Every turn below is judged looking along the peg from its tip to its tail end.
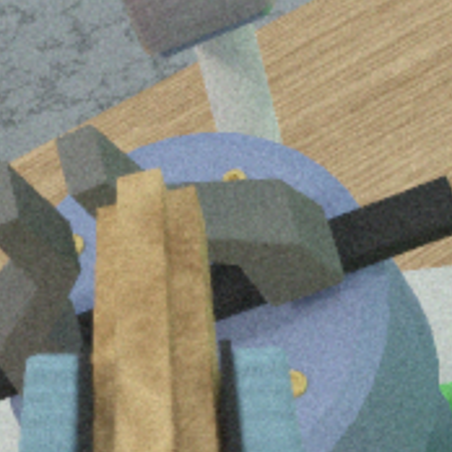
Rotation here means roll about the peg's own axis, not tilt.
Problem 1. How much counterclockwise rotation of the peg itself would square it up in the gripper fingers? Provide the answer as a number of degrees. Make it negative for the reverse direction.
+13
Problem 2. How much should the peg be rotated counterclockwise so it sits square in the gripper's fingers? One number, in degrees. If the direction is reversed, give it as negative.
+13
